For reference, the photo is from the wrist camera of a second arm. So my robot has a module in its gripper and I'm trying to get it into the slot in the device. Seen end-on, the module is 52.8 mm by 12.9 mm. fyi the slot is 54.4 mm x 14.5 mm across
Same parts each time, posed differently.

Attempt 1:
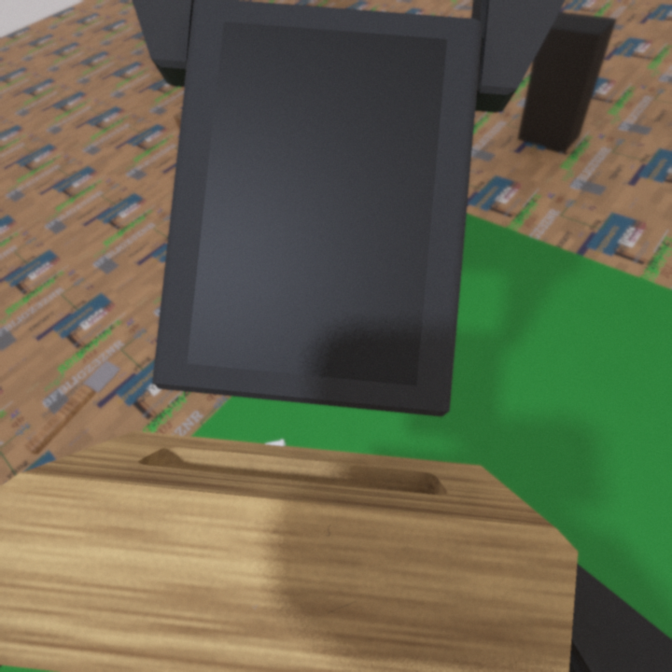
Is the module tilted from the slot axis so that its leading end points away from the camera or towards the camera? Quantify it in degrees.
0 deg
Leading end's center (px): [301, 399]

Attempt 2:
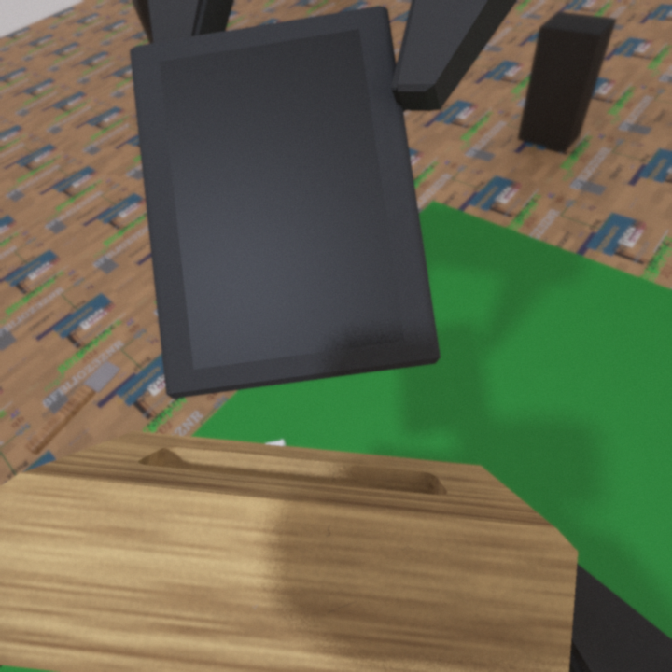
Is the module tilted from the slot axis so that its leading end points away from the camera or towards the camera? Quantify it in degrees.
Towards, 3 deg
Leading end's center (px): [305, 380]

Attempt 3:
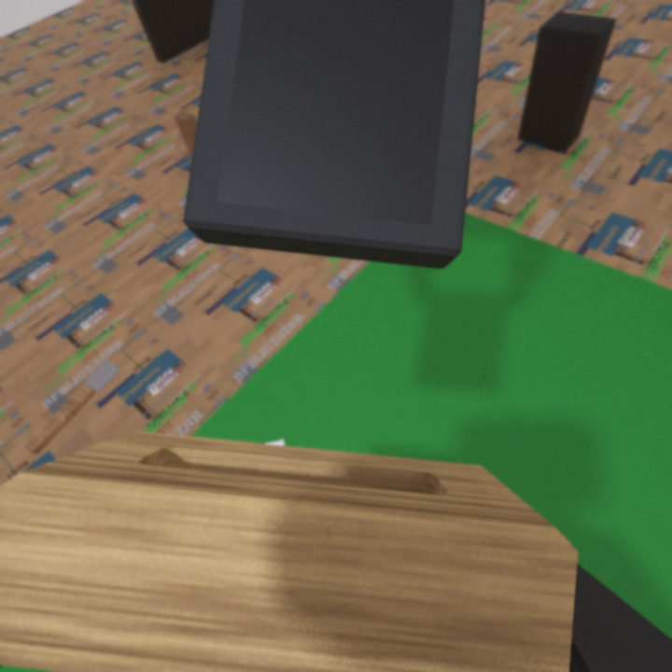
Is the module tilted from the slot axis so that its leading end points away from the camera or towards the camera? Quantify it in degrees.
Towards, 2 deg
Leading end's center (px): [321, 249]

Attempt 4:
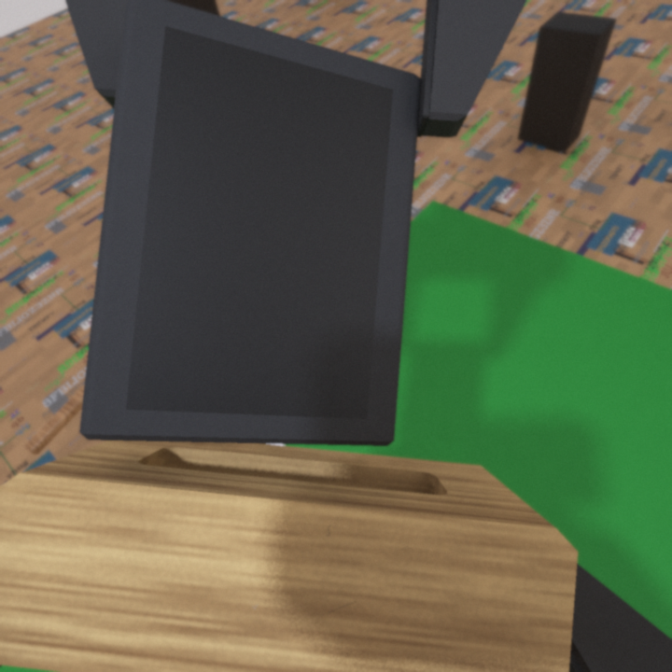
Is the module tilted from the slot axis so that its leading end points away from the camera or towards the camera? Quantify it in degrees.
Towards, 1 deg
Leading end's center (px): [249, 437]

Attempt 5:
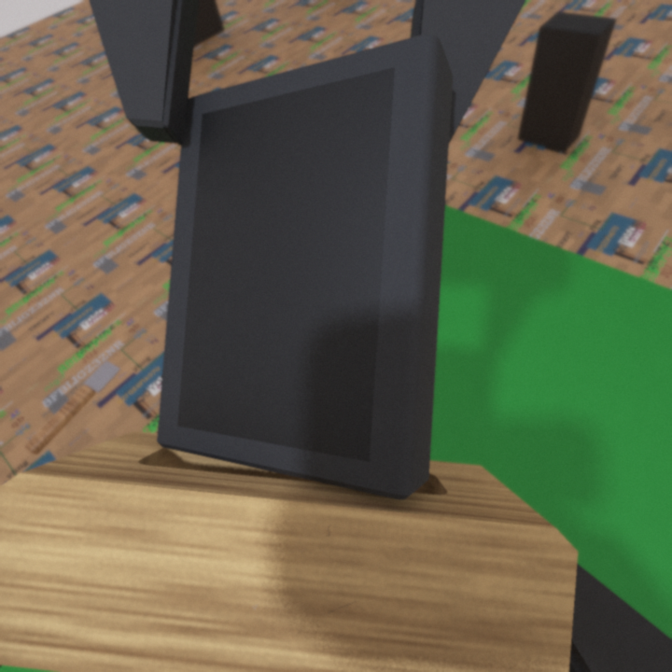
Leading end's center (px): [280, 463]

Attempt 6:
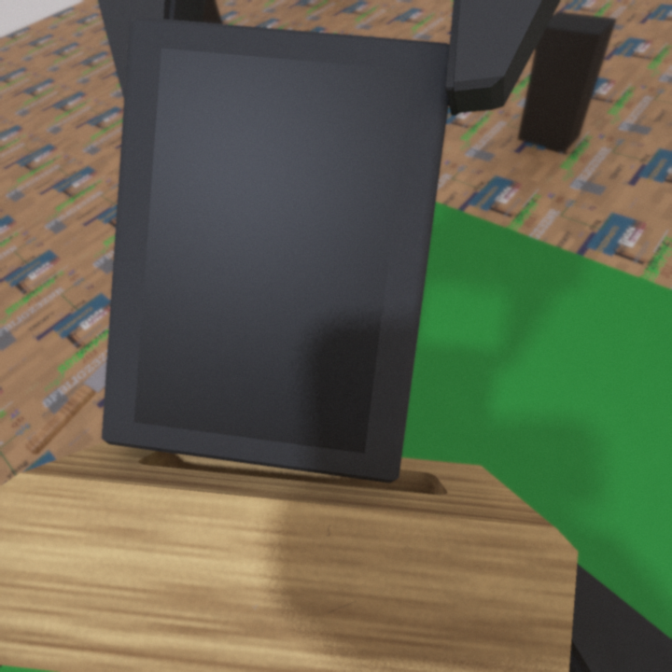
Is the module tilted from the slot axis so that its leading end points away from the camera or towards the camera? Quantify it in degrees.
Away, 7 deg
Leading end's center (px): [254, 452]

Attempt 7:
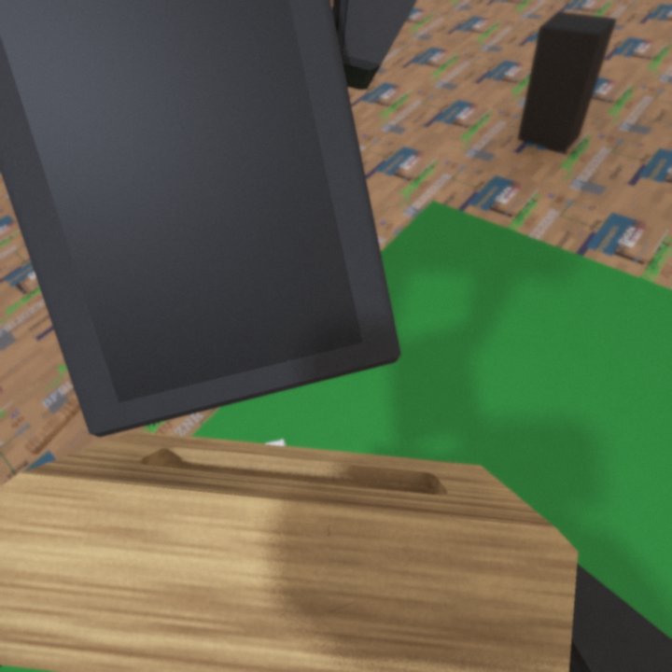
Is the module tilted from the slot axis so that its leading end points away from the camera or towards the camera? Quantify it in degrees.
Away, 10 deg
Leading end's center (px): [253, 390]

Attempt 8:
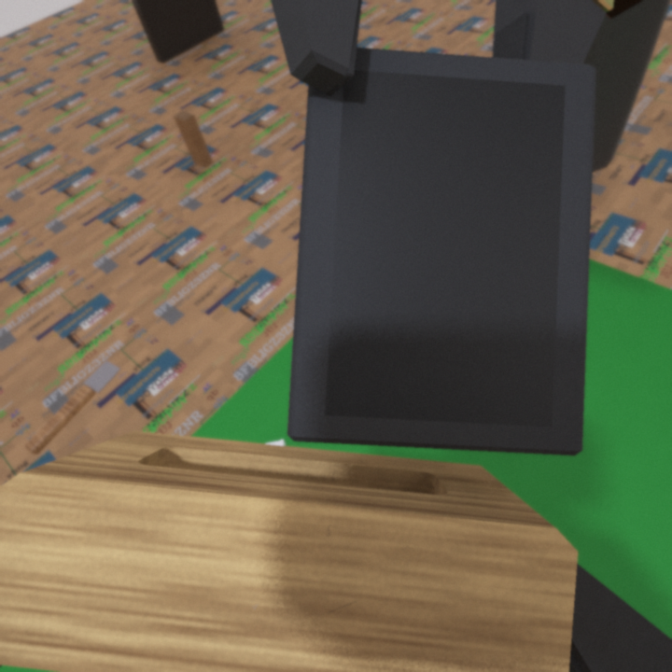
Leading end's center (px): [428, 442]
